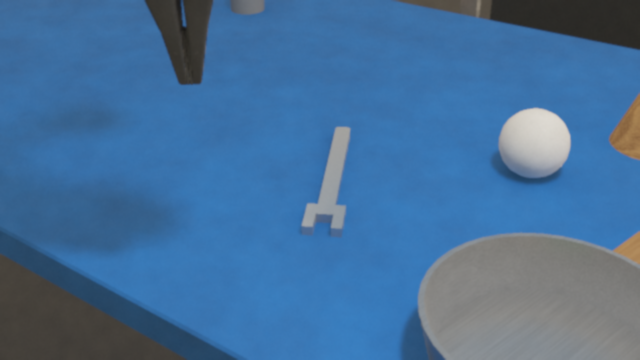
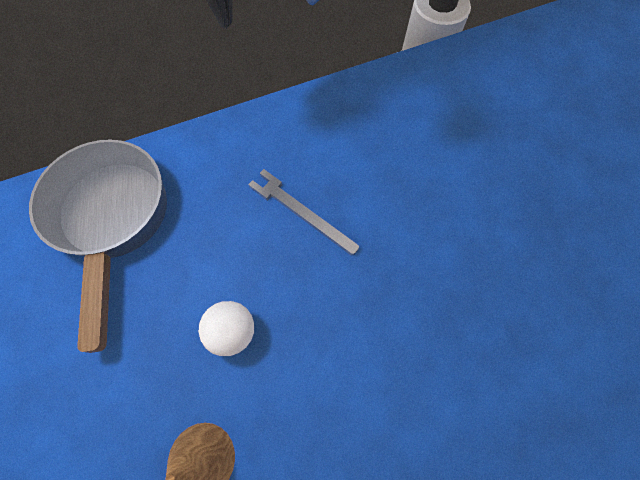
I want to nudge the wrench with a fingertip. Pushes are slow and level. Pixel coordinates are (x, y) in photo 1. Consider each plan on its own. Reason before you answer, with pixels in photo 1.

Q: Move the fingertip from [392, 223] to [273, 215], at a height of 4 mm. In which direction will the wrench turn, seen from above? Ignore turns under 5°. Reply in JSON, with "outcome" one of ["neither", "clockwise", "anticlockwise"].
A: Center of mass: [332, 180]
Looking along the push, its line passes 57 mm left of the center of mass.
Pushing on the left turns it clockwise.
Answer: {"outcome": "clockwise"}

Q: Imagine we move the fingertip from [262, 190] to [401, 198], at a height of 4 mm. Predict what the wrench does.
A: Center of mass: [332, 180]
Looking along the push, its line passes 22 mm right of the center of mass.
Pushing on the right turns it counterclockwise.
Answer: It slides, and turns counterclockwise by about 40° (seen from above).
